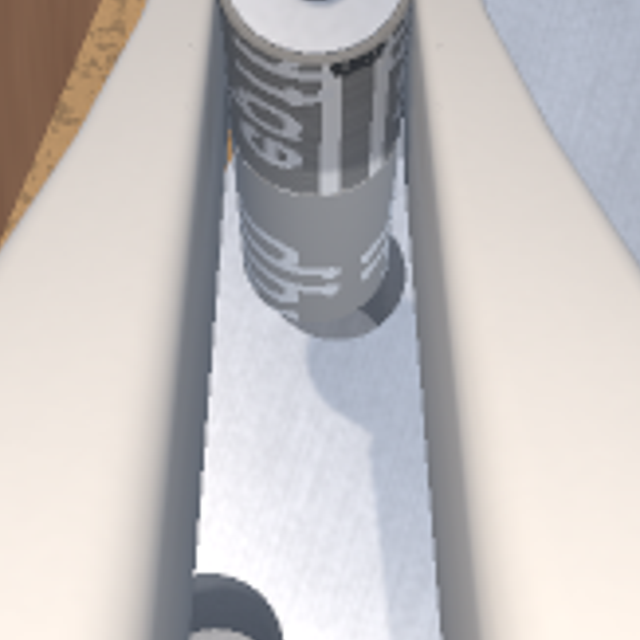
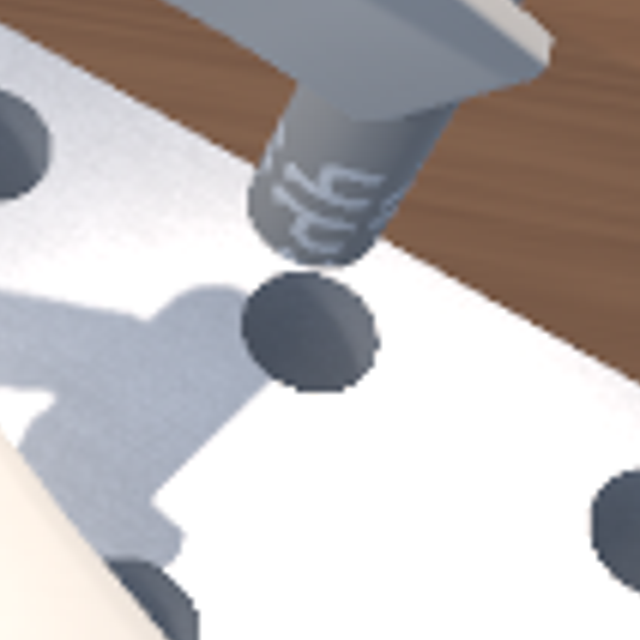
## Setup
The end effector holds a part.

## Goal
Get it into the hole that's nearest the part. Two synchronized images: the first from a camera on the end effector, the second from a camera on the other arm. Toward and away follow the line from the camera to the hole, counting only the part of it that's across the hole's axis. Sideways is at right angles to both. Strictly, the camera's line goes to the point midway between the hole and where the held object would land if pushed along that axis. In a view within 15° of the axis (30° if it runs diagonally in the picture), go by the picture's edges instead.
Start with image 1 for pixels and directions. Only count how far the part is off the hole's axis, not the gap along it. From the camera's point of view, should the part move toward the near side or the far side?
Toward the far side.
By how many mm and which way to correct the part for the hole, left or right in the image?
2 mm right
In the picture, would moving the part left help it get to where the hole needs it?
No
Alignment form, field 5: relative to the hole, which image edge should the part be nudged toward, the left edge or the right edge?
Right edge
